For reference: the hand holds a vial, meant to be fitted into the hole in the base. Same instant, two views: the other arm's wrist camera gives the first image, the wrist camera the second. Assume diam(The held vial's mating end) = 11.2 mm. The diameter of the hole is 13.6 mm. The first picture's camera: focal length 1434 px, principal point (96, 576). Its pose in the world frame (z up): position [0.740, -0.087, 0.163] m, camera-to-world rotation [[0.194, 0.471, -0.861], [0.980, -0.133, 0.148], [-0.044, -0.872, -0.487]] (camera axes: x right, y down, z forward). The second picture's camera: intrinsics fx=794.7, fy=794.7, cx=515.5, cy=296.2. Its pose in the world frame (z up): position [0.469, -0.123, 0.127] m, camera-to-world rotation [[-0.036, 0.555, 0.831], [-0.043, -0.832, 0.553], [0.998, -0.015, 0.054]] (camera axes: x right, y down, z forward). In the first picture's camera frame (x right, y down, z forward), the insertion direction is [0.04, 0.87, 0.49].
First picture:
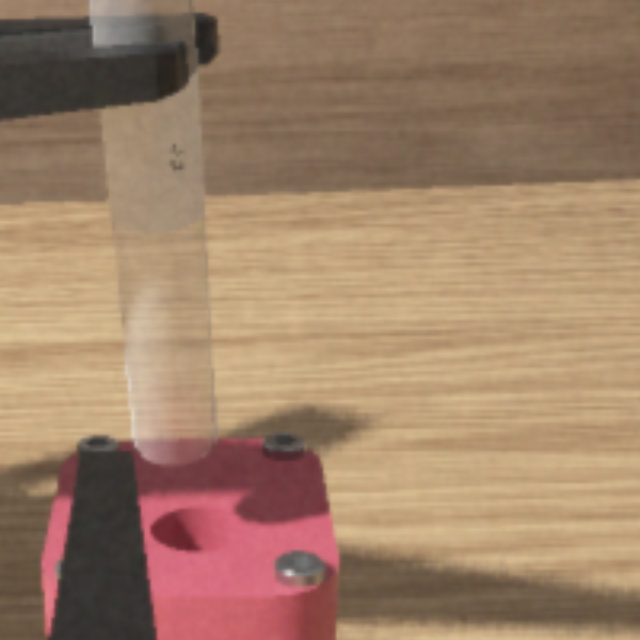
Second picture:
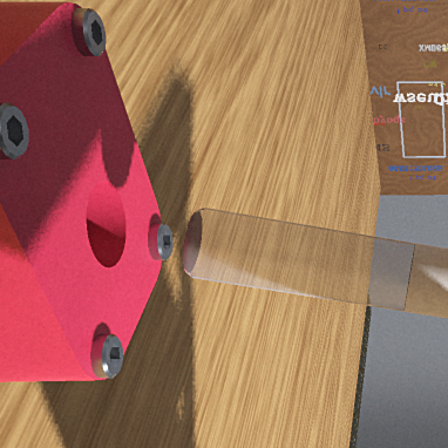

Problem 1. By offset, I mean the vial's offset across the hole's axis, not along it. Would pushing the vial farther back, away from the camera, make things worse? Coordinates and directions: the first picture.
No
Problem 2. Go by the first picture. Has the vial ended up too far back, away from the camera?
No
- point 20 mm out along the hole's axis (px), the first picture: (197, 394)
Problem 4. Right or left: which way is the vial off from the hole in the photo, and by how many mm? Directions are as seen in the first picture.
Left, 3.0 mm
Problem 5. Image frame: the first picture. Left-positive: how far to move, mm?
-3.0 mm
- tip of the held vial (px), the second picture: (193, 241)
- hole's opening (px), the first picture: (198, 528)
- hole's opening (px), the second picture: (107, 224)
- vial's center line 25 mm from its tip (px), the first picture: (162, 277)
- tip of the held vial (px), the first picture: (175, 444)
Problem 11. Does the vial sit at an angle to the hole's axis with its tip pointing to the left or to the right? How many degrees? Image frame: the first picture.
3° right
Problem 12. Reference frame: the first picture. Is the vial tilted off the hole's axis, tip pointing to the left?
no
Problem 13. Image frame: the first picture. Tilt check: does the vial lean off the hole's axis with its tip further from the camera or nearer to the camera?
further
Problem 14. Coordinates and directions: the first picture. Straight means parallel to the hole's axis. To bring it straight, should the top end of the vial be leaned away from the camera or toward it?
Lean it 11 degrees away from the camera.
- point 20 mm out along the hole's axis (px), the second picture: (237, 223)
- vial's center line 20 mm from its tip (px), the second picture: (323, 263)
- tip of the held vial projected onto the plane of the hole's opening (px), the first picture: (177, 533)
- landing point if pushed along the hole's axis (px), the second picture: (103, 242)
